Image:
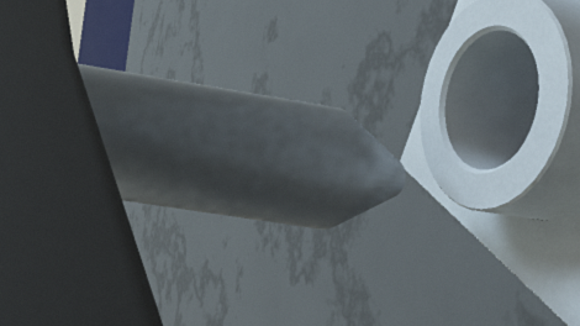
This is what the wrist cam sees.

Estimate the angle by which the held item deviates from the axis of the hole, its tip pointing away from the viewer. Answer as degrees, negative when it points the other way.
+4

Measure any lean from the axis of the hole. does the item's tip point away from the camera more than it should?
yes

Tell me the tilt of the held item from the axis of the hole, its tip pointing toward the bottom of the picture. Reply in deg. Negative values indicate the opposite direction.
+1

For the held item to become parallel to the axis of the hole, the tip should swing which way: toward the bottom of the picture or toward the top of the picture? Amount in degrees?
Up, 1°

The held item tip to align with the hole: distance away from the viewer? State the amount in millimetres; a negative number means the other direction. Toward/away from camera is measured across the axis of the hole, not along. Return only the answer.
-20.7

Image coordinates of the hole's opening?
(484, 99)

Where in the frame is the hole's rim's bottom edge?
(474, 168)

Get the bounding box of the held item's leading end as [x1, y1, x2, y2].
[382, 160, 405, 196]

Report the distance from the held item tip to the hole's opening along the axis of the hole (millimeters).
2.3 mm

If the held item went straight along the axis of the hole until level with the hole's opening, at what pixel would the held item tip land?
(405, 179)

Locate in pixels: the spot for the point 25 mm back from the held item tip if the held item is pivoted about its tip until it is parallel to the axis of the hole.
(273, 161)
